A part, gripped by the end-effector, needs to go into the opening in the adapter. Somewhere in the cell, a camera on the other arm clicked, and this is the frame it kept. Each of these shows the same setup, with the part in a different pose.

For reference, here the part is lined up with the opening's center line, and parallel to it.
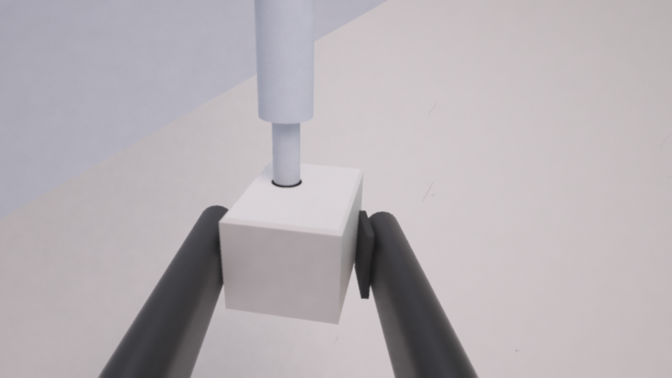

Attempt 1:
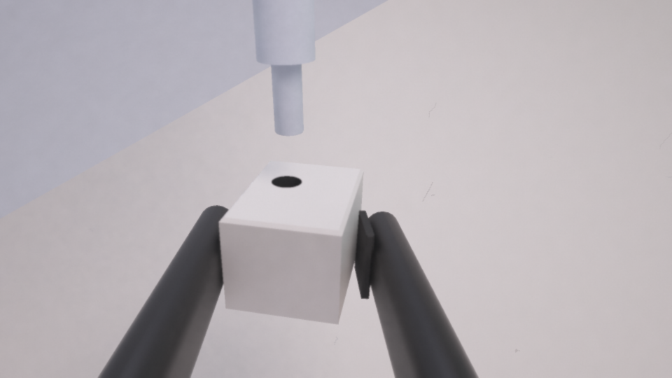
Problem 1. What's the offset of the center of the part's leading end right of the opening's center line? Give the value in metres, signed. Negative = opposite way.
0.0007
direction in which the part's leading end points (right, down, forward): [0.01, 0.90, 0.43]

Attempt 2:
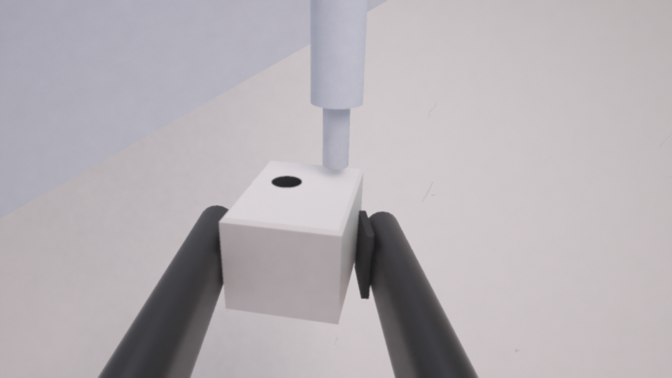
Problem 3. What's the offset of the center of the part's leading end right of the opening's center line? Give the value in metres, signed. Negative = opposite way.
0.0115
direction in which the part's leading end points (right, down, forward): [-0.02, 0.91, 0.42]
